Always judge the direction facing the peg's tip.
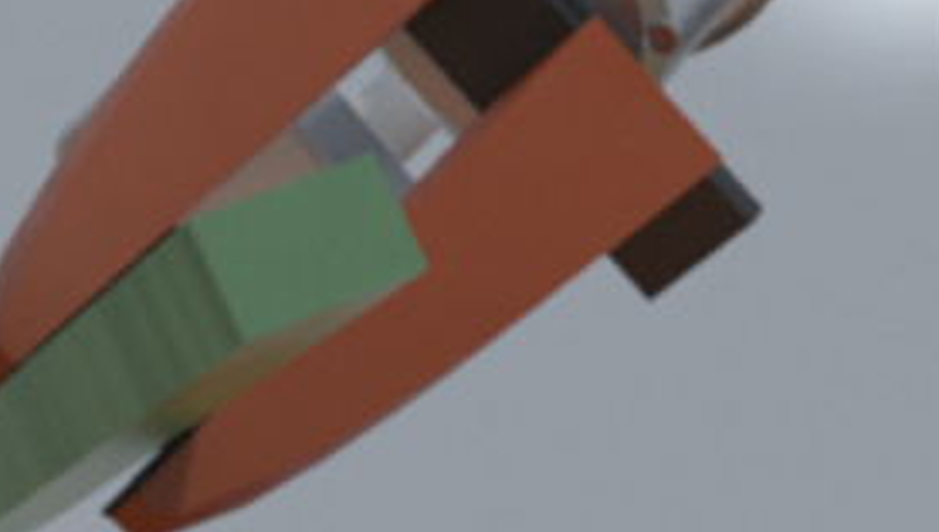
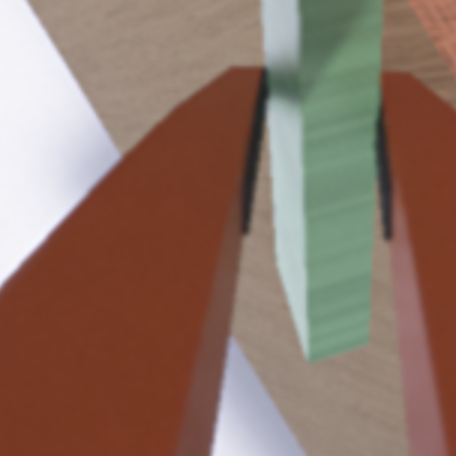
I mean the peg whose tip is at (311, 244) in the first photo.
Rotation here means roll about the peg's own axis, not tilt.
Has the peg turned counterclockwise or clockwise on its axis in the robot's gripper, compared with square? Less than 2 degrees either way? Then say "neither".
clockwise
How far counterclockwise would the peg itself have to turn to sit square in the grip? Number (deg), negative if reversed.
19
